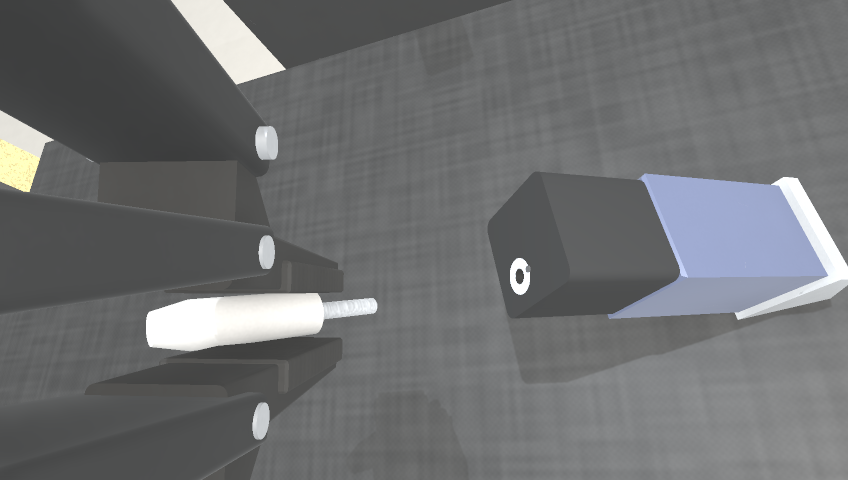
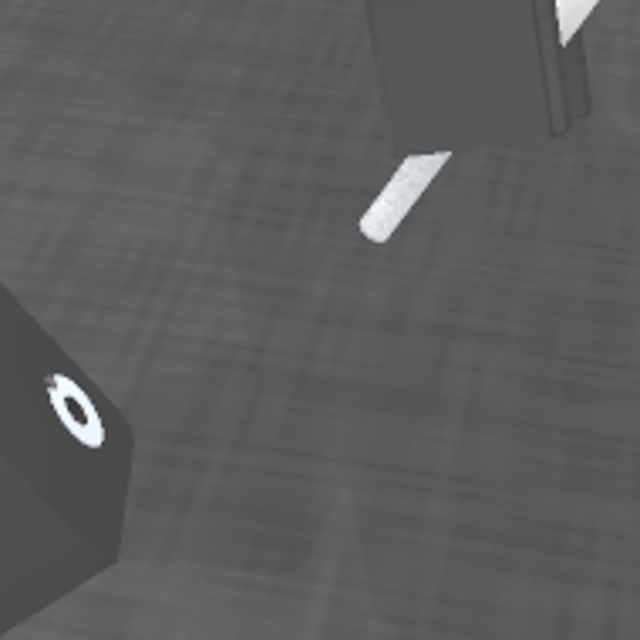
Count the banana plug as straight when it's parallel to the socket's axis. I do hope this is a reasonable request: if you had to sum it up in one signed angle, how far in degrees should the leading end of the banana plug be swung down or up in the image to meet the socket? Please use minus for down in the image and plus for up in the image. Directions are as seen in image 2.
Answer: +19°

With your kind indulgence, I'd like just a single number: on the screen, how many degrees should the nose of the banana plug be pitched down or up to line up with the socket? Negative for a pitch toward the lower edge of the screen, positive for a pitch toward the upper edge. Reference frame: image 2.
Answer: +19°

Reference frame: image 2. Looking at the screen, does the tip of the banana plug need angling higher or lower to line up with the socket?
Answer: Higher

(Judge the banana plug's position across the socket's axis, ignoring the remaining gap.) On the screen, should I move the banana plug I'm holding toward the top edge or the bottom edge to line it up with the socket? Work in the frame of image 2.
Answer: top

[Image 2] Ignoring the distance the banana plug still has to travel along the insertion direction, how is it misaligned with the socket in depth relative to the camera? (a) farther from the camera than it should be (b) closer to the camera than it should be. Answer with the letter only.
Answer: a

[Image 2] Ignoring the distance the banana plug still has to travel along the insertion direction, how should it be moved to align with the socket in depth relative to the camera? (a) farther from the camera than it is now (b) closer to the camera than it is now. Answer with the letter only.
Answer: b

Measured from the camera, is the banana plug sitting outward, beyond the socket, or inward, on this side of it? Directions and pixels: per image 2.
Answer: Outward
